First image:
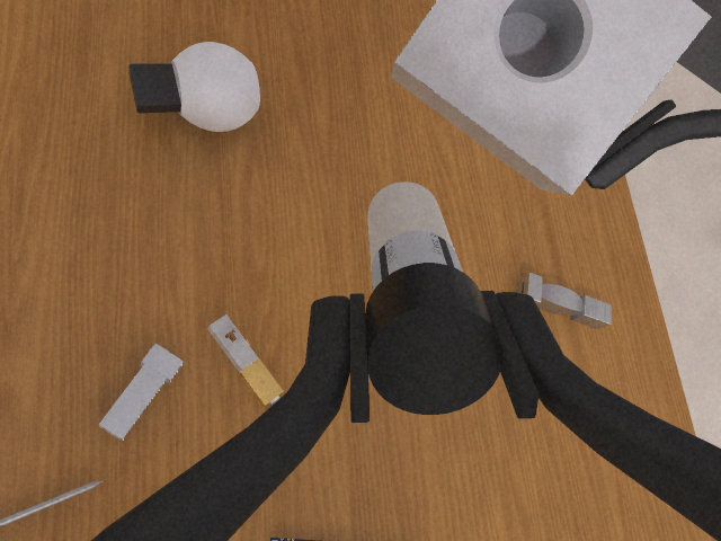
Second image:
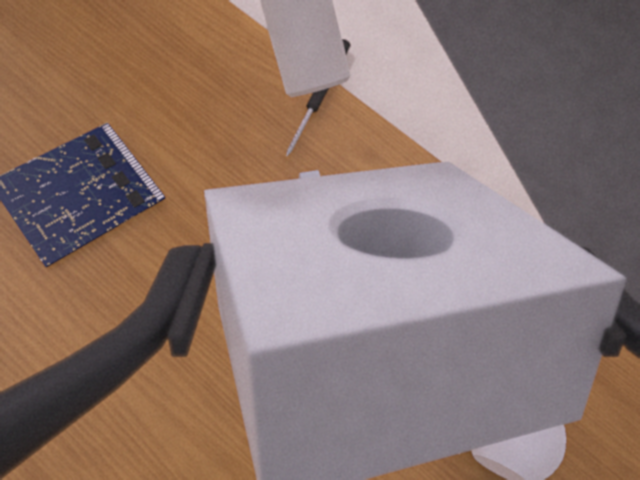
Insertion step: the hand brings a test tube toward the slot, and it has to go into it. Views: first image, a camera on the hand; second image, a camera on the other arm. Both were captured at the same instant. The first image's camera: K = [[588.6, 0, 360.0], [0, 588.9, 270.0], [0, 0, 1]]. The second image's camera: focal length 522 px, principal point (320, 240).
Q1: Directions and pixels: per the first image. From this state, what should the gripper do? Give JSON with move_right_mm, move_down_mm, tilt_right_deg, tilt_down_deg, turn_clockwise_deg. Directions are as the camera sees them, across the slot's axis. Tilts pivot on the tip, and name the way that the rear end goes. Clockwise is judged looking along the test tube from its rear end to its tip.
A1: {"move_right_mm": 32.3, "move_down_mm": -41.1, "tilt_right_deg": -2, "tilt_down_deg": -17, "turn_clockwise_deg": 0}
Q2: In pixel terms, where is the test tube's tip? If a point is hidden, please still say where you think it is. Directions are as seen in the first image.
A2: (403, 214)
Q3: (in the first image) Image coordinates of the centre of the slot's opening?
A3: (543, 31)
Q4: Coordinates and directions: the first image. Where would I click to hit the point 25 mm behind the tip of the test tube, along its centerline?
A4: (414, 265)
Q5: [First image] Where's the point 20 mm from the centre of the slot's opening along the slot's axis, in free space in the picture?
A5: (571, 10)
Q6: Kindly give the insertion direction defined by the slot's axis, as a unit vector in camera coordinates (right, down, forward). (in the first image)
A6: [0.02, -0.19, 0.98]
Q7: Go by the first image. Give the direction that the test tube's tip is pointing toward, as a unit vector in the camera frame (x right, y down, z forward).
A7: [-0.02, -0.47, 0.88]
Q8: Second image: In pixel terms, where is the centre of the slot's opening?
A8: (395, 224)
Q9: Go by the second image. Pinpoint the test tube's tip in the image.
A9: (319, 88)
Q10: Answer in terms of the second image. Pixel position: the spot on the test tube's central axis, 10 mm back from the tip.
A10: (308, 46)
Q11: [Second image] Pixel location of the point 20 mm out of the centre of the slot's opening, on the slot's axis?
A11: (403, 106)
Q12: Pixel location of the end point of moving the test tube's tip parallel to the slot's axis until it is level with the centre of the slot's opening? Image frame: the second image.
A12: (319, 135)
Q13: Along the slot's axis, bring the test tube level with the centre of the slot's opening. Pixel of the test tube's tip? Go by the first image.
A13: (400, 209)
